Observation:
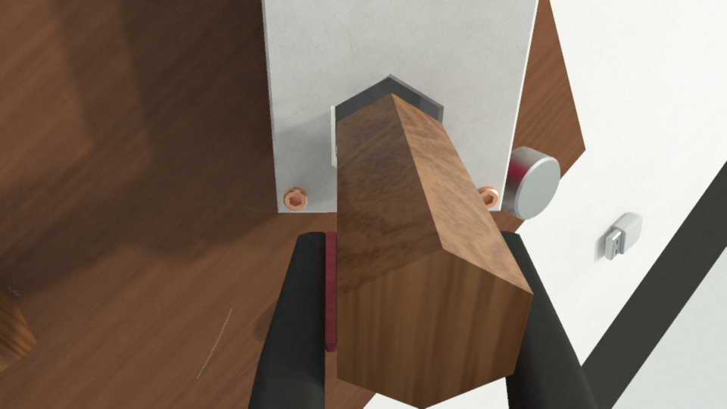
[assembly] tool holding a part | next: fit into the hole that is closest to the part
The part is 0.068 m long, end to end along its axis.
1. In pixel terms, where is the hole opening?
[386, 136]
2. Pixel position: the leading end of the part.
[388, 150]
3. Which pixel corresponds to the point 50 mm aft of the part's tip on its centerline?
[414, 263]
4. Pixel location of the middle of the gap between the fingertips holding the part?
[409, 236]
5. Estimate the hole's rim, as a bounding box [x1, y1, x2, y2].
[334, 81, 439, 186]
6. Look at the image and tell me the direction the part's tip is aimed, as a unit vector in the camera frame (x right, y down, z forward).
[-0.06, -0.49, 0.87]
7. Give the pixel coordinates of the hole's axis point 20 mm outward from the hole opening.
[394, 168]
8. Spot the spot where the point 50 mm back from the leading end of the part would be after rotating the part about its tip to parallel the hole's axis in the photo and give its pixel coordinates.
[414, 263]
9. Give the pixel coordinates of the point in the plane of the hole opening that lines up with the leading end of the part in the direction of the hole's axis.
[386, 143]
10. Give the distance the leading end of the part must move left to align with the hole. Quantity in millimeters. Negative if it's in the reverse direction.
-0.4
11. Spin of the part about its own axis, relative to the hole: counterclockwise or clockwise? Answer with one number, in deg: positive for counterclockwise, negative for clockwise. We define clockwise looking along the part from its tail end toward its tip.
0
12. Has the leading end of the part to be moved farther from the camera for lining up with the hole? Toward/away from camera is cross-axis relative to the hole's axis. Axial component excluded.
No
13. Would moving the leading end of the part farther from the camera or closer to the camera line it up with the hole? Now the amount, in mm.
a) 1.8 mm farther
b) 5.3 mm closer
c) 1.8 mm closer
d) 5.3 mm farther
c
